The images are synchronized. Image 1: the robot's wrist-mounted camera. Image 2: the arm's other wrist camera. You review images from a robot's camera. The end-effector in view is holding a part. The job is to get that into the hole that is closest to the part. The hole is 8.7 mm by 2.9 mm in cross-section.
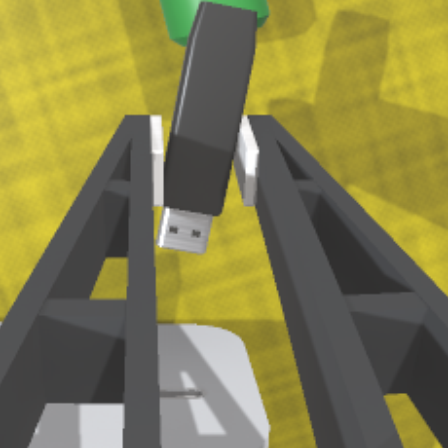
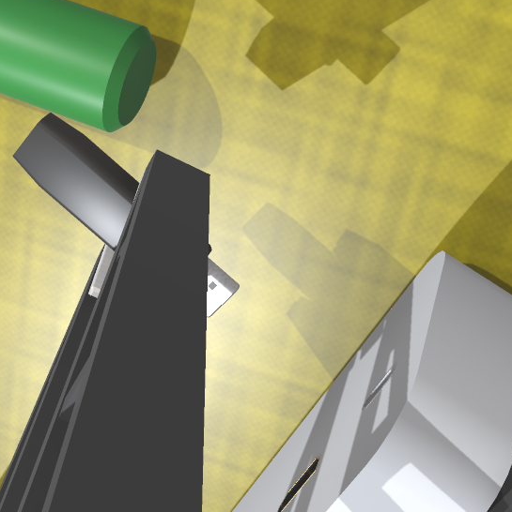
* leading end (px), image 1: (180, 249)
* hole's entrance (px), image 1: (177, 393)
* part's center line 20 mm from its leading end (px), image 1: (204, 129)
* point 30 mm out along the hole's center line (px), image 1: (180, 232)
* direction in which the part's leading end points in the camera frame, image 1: [-0.18, 0.97, 0.14]
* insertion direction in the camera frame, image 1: [0.00, 0.99, 0.14]
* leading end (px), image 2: (224, 302)
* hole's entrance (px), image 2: (378, 387)
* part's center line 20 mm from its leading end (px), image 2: (128, 218)
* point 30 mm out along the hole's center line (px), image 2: (220, 286)
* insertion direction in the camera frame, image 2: [0.84, 0.54, -0.01]
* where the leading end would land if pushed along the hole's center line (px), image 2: (375, 399)
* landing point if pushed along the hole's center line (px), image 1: (177, 401)
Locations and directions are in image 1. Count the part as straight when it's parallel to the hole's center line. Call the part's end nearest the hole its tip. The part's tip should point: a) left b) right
b
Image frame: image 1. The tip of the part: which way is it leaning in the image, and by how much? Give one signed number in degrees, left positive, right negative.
11°
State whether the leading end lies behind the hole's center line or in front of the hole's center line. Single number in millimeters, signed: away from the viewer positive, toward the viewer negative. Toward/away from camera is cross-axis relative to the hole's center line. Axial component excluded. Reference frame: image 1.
-2.9
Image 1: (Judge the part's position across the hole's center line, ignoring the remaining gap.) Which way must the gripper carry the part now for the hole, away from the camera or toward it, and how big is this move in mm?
Away from the camera, 2.9 mm.
